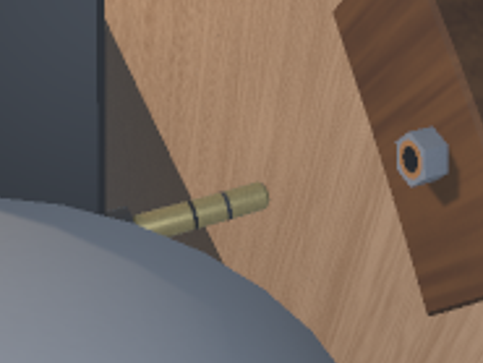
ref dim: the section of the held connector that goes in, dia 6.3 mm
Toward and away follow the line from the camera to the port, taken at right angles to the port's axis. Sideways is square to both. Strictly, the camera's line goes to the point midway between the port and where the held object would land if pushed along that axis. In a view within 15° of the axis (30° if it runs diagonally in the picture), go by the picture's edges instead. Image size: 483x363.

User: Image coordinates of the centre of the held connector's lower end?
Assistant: (265, 194)

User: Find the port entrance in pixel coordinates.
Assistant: (410, 159)

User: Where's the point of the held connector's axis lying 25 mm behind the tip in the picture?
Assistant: (155, 224)

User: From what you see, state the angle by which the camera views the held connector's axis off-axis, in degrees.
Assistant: 72 deg

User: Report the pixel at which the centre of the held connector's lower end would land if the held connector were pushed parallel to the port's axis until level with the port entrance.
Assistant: (413, 161)

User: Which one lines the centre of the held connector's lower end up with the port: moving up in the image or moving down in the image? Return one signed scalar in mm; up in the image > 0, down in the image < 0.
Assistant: 1

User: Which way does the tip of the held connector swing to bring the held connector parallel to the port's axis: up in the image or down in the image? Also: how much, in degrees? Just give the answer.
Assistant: Down, 5 deg

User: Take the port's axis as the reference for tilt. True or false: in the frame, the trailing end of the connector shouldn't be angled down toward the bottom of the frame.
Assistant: True

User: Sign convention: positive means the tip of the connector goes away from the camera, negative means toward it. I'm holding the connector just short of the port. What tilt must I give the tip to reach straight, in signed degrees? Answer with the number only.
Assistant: 4

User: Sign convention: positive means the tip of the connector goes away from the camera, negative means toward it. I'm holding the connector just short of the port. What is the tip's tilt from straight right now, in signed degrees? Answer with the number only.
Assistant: -4
